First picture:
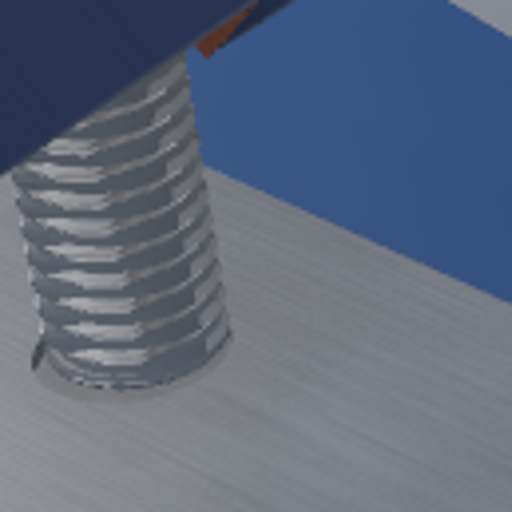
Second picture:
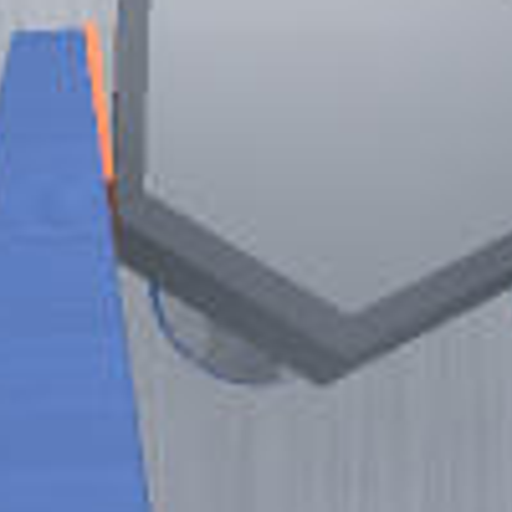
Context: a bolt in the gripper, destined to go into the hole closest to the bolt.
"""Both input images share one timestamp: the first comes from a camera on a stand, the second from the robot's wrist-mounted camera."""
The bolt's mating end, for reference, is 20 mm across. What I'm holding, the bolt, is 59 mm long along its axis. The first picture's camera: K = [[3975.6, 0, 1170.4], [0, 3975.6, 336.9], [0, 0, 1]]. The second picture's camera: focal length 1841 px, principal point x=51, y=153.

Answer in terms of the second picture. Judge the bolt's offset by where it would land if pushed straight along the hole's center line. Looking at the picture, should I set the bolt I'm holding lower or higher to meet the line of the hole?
higher
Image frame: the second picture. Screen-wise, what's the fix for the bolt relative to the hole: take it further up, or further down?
Take it further up on the screen.
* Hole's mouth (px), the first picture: x=132, y=348
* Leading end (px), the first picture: x=138, y=343
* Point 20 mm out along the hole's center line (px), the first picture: x=103, y=189
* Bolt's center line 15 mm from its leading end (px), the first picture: x=117, y=224
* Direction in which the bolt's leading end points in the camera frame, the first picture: [0.01, 0.84, 0.54]
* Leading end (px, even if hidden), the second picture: x=258, y=287
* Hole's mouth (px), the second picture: x=255, y=279
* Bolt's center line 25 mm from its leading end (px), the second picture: x=289, y=219
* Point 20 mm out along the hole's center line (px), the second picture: x=279, y=225
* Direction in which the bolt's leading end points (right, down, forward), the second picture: [0.00, 0.30, 0.95]
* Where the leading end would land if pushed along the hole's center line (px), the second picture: x=257, y=290
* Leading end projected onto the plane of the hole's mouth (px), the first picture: x=140, y=351
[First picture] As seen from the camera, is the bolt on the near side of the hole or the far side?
near
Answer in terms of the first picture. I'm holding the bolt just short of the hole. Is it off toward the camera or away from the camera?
It's off toward the camera.
